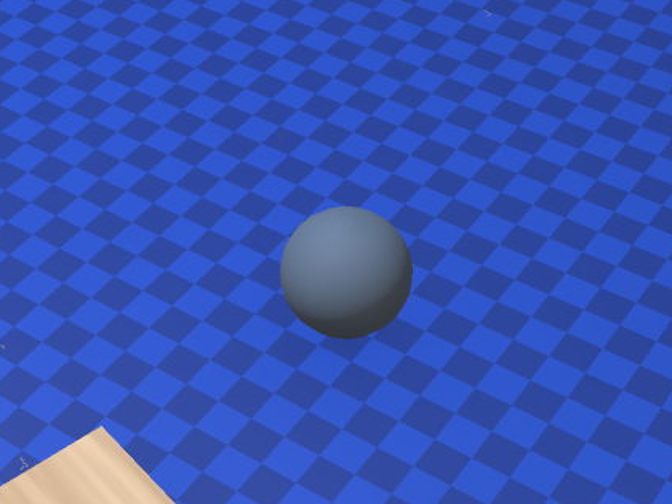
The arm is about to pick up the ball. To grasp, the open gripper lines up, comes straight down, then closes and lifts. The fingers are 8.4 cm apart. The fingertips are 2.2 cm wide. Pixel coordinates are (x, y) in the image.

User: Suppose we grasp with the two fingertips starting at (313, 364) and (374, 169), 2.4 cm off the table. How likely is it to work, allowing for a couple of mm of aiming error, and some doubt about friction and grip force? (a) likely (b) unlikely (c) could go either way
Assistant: c
